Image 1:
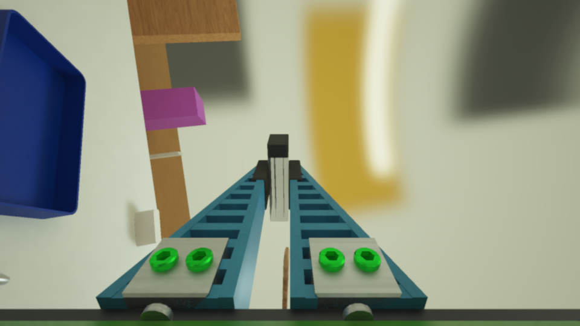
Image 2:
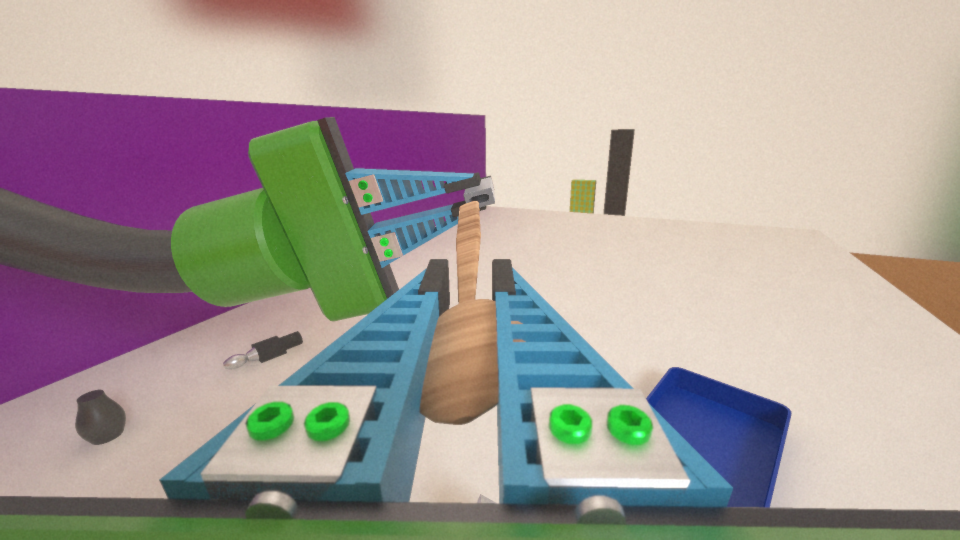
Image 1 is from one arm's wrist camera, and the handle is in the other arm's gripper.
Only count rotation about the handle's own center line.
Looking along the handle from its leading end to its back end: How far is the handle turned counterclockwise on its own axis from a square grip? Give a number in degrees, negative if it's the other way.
-18
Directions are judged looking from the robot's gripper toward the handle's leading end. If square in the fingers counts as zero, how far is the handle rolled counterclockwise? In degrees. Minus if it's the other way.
18
